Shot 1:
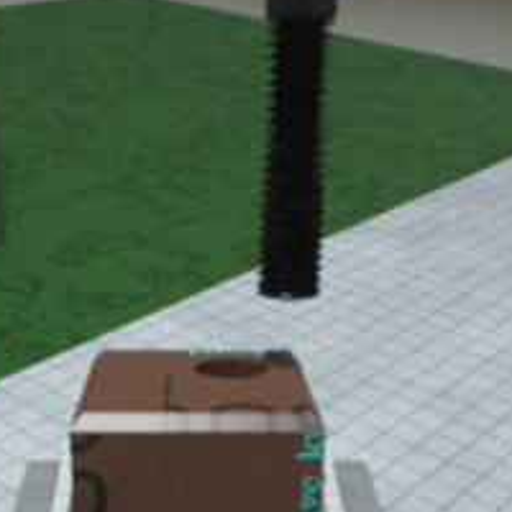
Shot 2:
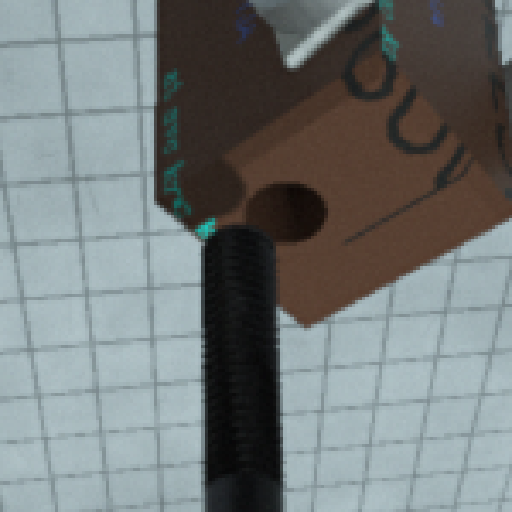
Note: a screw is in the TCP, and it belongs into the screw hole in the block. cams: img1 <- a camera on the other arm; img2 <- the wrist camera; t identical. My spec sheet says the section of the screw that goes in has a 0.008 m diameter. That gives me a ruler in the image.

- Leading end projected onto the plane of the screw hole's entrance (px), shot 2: [237, 182]
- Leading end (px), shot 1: [288, 294]
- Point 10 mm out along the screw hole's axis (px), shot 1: [233, 286]

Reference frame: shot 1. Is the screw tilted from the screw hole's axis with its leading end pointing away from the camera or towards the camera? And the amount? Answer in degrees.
0°
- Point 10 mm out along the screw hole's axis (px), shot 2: [288, 288]
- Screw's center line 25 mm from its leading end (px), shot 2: [243, 457]
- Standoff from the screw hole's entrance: 9 mm
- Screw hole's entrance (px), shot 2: [285, 214]
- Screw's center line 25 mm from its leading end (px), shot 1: [298, 63]

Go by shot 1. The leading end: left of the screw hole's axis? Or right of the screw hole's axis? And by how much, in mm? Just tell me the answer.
Right, 7 mm

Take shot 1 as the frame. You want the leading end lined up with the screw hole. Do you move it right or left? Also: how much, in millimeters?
Left, 7 mm
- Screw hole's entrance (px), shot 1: [231, 368]
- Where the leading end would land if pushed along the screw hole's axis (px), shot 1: [285, 366]
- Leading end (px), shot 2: [238, 249]

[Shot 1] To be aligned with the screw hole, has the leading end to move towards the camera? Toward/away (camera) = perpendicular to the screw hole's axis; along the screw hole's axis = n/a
Yes

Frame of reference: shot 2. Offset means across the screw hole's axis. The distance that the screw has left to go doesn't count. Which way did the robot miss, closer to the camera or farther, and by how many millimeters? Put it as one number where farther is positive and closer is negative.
-5 mm

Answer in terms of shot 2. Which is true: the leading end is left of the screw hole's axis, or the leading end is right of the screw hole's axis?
Left

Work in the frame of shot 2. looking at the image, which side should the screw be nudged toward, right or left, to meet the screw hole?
right
